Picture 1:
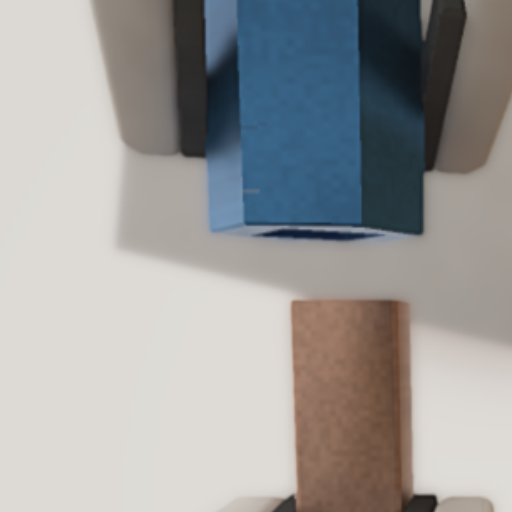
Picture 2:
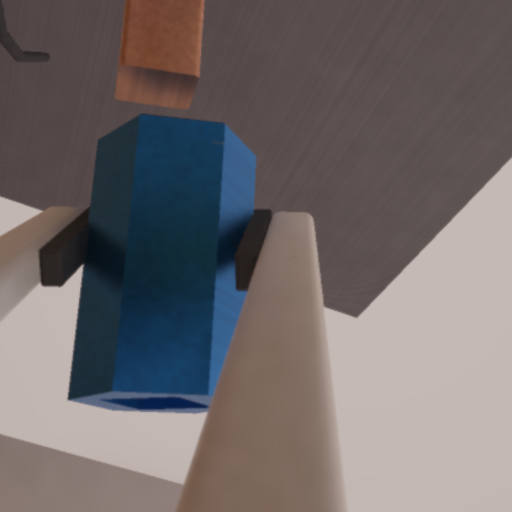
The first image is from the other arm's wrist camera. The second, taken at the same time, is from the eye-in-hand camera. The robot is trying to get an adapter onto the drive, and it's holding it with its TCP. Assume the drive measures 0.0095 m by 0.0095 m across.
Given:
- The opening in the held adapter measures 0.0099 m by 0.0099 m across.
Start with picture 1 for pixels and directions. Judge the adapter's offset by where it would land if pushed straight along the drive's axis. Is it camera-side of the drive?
No.

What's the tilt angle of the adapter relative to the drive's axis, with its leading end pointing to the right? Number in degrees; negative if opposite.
0

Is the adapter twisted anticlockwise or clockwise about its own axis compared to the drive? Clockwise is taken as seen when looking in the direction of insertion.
anticlockwise

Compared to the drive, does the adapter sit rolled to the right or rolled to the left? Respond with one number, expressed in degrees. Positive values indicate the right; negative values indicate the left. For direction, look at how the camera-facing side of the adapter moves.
34

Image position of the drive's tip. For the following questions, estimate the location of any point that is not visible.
(352, 300)

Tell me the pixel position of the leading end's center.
(317, 235)

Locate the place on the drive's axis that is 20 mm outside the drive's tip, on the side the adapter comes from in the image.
(346, 72)

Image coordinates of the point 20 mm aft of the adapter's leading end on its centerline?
(312, 10)

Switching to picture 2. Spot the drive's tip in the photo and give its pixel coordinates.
(156, 88)

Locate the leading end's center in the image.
(178, 146)

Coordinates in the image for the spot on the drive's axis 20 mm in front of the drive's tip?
(142, 239)

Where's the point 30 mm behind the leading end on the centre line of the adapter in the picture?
(159, 383)

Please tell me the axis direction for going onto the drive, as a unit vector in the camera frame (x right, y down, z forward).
[0.00, -0.94, 0.34]

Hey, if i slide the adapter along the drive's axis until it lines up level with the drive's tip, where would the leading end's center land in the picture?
(182, 103)

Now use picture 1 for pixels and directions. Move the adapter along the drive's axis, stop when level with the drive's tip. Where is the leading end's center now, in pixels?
(319, 301)

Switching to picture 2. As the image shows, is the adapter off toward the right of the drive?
Yes

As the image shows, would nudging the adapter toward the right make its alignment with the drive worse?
Yes
